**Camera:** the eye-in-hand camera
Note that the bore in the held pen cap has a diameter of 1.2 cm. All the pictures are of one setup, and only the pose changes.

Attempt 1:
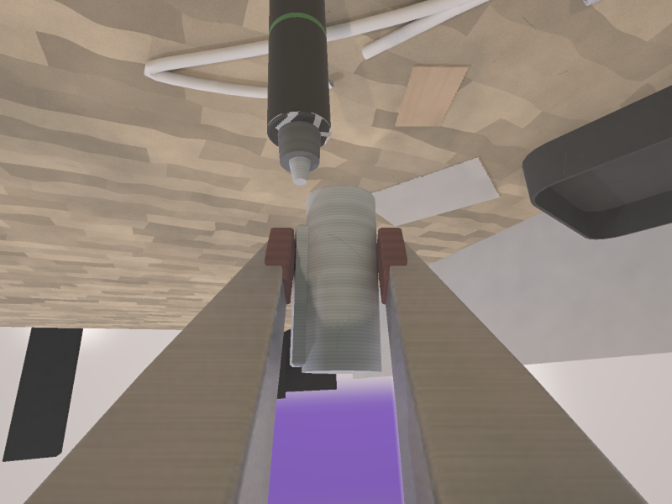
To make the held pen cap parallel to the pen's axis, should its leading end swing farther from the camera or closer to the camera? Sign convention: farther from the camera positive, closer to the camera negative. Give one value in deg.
0.0
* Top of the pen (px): (300, 182)
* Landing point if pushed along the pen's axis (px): (339, 167)
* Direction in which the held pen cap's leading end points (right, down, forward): [0.00, -0.94, 0.34]
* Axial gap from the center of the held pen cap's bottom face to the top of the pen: 8.9 mm

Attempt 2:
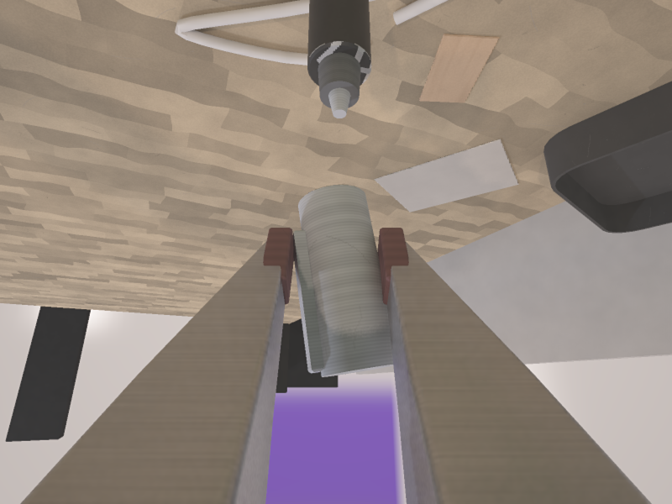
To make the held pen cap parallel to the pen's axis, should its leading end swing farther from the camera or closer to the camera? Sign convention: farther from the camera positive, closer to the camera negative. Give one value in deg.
0.2
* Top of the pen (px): (339, 114)
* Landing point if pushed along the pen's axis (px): (332, 113)
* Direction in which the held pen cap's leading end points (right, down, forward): [-0.16, -0.93, 0.33]
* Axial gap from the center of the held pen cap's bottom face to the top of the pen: 24.9 mm

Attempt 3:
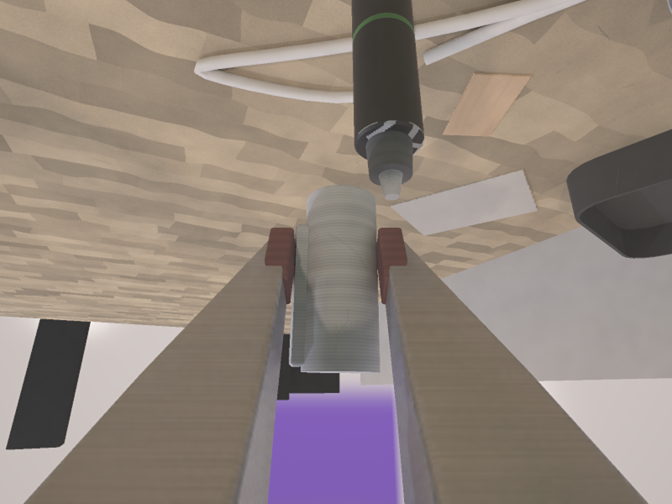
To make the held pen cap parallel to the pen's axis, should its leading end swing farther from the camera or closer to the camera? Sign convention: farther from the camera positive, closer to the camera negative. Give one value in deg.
1.1
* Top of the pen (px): (391, 197)
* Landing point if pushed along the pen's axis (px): (341, 196)
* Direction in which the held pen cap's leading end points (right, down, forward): [0.01, -0.95, 0.32]
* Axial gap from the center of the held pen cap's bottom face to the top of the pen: 1.0 mm

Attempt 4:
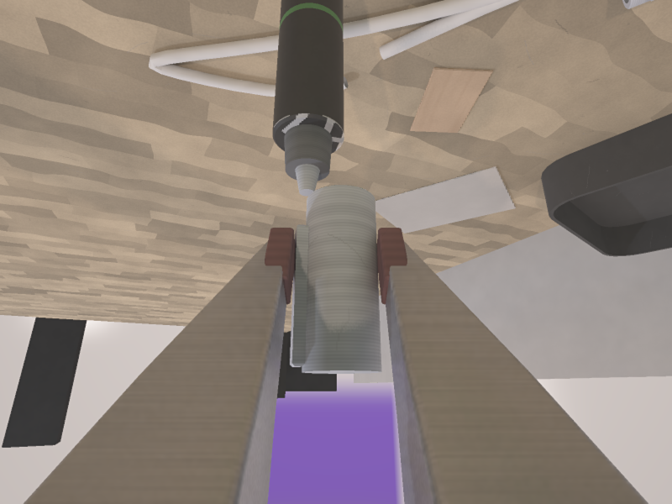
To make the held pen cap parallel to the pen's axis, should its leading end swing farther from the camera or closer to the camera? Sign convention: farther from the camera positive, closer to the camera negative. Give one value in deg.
0.0
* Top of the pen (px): (306, 192)
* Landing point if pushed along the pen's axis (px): (340, 198)
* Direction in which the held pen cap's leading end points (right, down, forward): [0.00, -0.94, 0.34]
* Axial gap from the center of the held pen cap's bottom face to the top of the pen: 0.7 mm

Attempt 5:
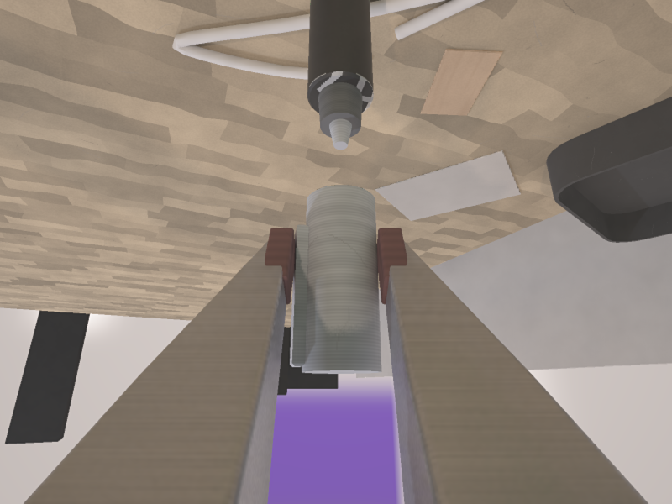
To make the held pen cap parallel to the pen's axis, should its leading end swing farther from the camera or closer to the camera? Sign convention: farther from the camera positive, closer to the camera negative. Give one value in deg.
0.0
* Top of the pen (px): (340, 145)
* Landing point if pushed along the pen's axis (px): (340, 145)
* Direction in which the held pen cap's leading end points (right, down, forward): [0.00, -0.94, 0.34]
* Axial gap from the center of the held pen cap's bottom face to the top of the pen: 15.2 mm

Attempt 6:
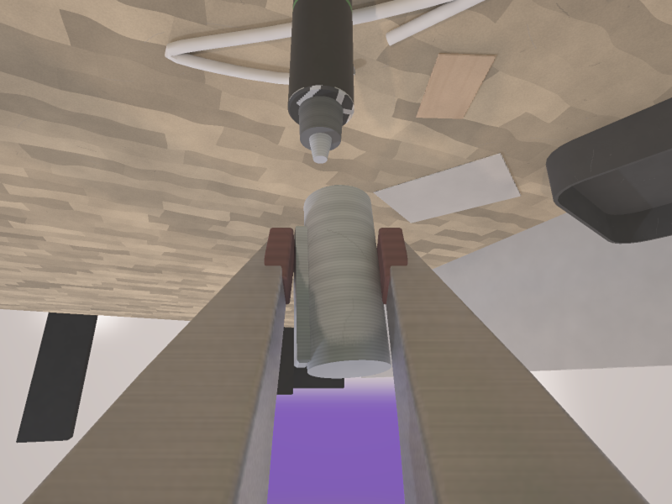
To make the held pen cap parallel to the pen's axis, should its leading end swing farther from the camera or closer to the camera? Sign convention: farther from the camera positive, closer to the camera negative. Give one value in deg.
-9.2
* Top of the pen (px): (320, 159)
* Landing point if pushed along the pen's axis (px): (337, 161)
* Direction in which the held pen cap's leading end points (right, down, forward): [-0.06, -0.88, 0.48]
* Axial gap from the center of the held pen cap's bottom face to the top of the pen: 12.0 mm

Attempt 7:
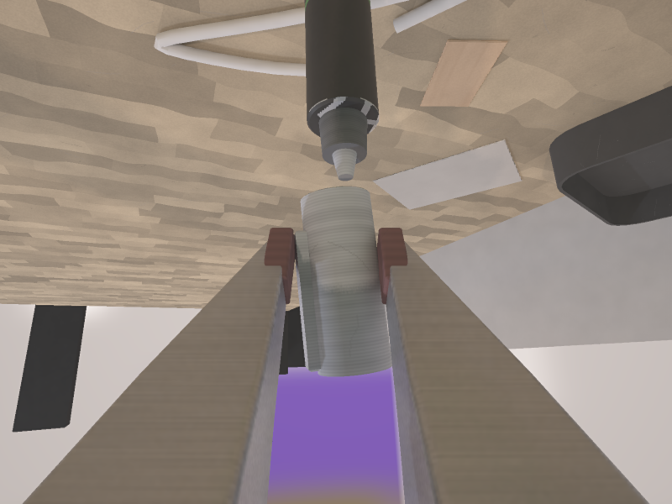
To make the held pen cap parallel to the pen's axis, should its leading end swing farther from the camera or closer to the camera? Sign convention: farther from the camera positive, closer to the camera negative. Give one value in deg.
7.7
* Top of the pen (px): (345, 177)
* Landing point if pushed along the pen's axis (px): (334, 181)
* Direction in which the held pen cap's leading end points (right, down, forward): [-0.11, -0.98, 0.15]
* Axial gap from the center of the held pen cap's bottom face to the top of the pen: 3.9 mm

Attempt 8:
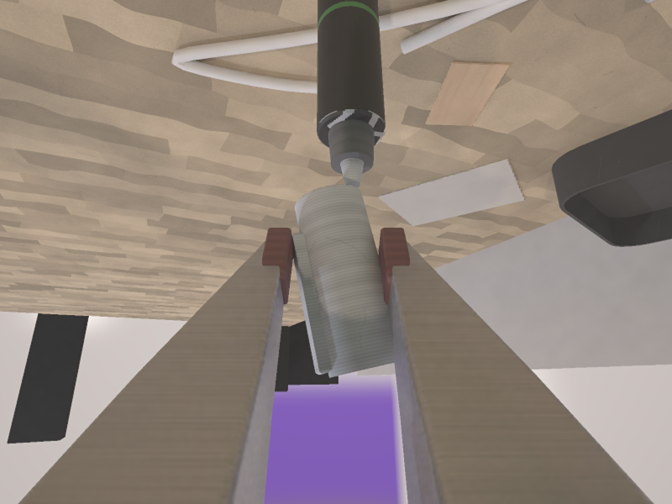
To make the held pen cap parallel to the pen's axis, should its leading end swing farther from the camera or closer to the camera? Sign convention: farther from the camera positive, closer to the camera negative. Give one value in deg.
0.8
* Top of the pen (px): (352, 185)
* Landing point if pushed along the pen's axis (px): (328, 184)
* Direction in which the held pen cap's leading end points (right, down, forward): [-0.22, -0.93, 0.30]
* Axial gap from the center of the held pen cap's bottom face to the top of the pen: 4.3 mm
